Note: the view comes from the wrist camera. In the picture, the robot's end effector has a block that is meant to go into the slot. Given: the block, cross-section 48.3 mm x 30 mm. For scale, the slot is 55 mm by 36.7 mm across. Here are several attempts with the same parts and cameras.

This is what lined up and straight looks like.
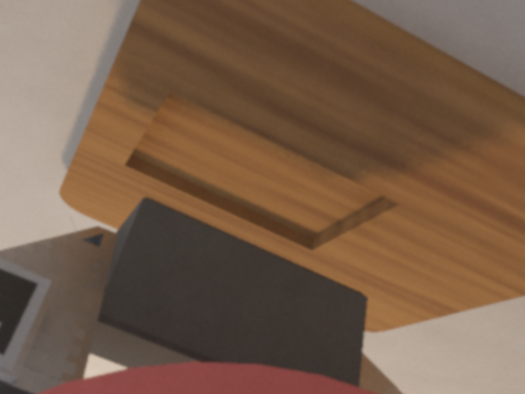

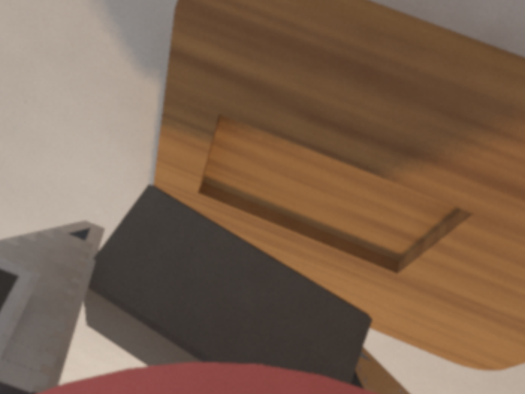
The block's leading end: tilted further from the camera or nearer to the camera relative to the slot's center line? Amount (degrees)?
Further, 2°
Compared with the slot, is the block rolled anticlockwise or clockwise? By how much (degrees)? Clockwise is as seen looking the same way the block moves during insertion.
Clockwise, 1°
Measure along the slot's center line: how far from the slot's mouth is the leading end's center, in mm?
21.4 mm

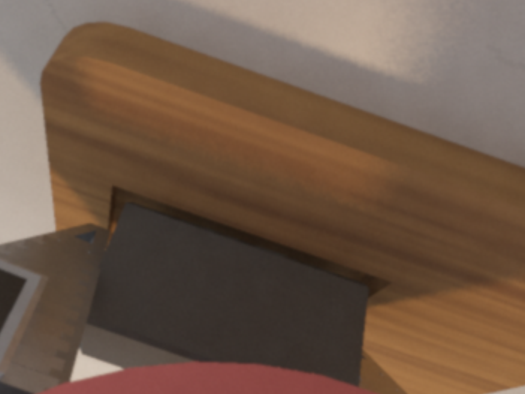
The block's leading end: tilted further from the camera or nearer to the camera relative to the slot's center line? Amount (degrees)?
0°
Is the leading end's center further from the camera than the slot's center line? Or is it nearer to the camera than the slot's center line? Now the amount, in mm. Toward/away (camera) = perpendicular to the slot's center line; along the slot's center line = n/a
Nearer, 0.5 mm
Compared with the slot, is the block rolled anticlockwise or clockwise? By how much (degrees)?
0°
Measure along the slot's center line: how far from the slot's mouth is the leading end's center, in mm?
0.2 mm

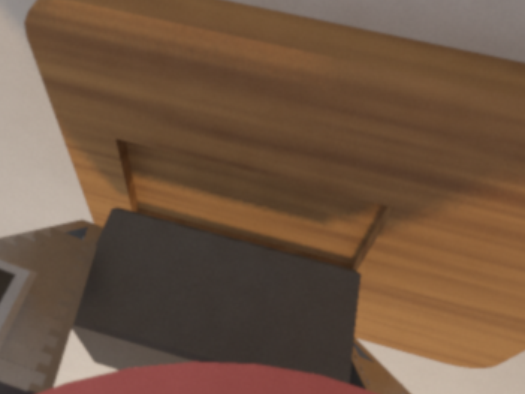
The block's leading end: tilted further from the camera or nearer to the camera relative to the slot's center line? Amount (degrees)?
0°
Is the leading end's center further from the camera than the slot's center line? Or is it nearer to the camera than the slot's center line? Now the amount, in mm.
Further, 3.1 mm
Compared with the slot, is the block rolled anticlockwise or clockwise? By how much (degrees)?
0°
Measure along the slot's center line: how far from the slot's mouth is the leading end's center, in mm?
10.5 mm

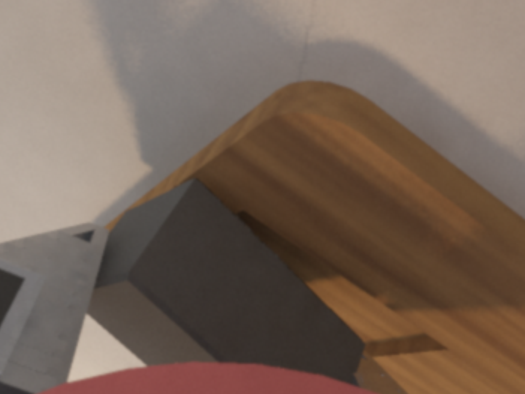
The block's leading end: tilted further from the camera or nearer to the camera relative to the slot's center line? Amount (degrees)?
Further, 3°
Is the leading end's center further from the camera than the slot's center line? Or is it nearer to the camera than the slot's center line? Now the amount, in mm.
Nearer, 10.9 mm
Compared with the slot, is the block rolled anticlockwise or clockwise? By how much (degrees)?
Clockwise, 6°
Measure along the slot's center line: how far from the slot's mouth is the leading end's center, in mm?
3.7 mm

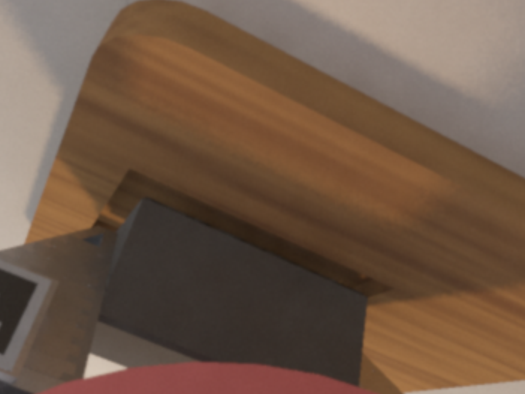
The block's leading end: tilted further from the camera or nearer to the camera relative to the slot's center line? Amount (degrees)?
0°
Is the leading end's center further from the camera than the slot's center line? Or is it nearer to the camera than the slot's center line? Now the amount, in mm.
Further, 2.7 mm
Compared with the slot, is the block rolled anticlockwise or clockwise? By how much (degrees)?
0°
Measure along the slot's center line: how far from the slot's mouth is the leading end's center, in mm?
0.3 mm

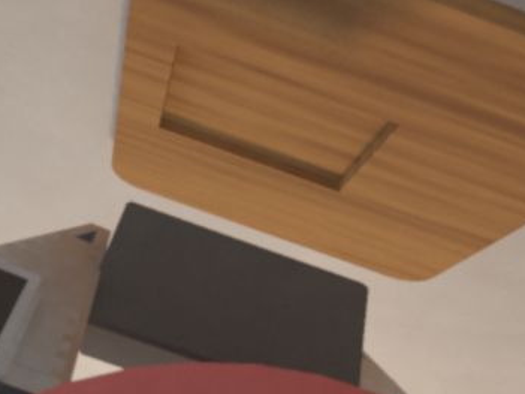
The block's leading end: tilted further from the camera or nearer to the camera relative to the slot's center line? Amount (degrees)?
0°
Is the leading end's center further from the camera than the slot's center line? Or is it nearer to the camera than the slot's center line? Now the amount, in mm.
Nearer, 2.5 mm
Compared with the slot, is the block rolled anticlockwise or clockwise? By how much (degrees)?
0°
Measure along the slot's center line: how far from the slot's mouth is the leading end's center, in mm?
39.0 mm

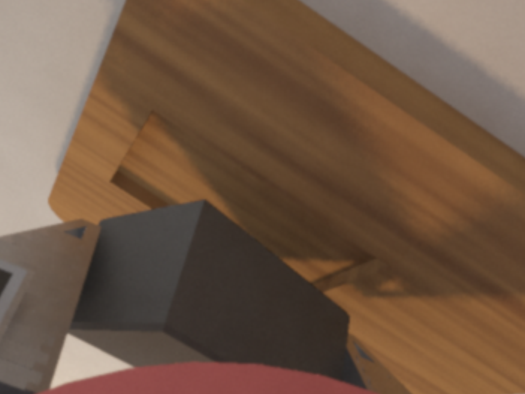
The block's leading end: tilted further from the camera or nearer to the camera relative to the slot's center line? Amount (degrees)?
Nearer, 2°
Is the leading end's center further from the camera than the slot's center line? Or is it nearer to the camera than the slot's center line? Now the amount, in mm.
Further, 2.6 mm
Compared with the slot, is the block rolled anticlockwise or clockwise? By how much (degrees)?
Clockwise, 26°
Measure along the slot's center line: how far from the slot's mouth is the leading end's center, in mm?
8.6 mm
